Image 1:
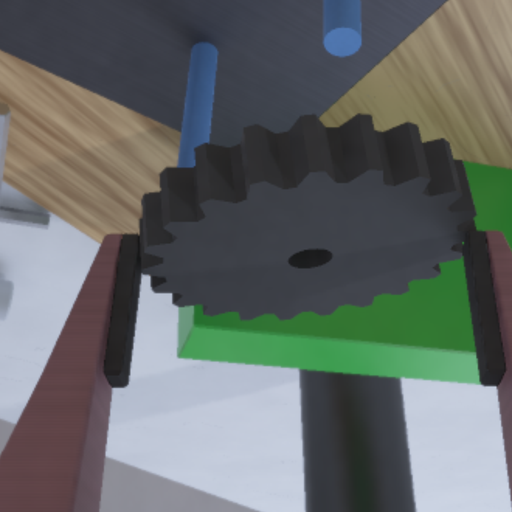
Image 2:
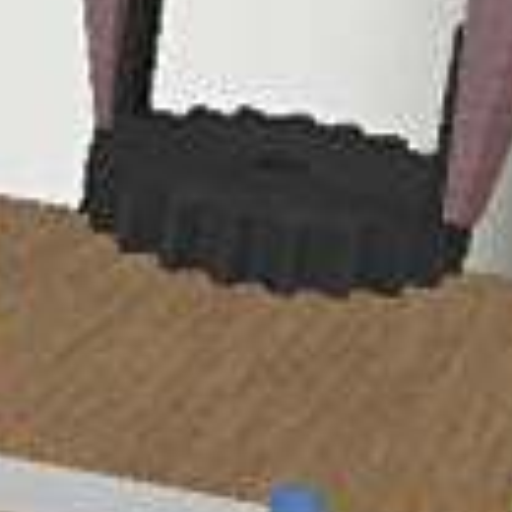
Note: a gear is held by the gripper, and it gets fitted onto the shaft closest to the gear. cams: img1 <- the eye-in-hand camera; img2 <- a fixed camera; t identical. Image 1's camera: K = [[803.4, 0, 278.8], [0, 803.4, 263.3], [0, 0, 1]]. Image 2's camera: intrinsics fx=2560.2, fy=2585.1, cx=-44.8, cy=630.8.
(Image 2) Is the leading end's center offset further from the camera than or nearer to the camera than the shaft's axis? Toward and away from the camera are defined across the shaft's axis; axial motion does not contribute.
further
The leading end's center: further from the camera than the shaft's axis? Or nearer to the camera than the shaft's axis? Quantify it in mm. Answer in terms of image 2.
further, 0.7 mm
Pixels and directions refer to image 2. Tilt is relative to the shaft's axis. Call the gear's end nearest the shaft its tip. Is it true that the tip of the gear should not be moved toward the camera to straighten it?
No
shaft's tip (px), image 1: [342, 42]
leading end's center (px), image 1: [303, 209]
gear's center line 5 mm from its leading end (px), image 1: [307, 241]
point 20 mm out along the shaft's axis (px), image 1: [344, 141]
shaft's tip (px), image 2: [297, 486]
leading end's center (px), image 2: [272, 228]
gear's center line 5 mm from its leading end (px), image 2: [279, 186]
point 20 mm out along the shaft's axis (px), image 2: [319, 317]
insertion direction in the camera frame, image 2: [-0.09, 0.95, 0.28]
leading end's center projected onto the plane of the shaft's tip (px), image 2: [242, 479]
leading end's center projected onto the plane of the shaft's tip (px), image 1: [305, 58]
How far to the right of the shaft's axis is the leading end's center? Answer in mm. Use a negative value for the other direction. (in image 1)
-5.8
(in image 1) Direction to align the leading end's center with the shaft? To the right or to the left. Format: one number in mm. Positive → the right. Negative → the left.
5.8
